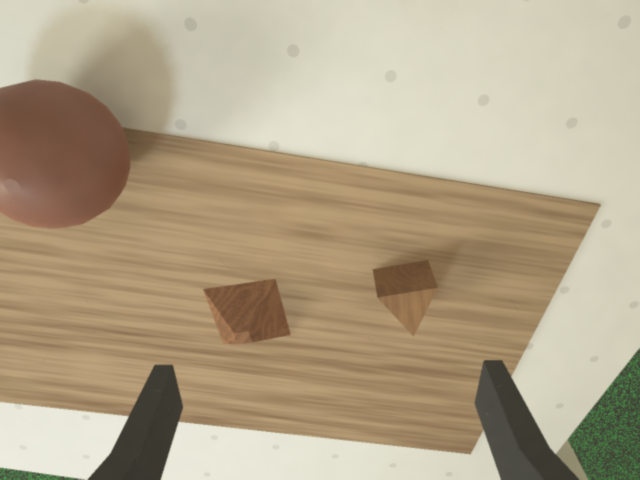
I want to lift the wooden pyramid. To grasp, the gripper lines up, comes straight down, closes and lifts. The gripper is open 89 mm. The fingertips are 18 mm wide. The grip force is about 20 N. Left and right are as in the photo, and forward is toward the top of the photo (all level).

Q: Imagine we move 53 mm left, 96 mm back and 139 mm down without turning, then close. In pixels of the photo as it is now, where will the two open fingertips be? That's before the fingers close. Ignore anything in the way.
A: (174, 324) and (311, 322)

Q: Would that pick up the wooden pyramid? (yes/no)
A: no

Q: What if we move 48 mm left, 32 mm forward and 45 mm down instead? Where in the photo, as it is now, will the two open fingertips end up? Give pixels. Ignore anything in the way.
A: (59, 218) and (317, 214)

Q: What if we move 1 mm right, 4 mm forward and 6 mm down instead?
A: (186, 362) and (478, 358)
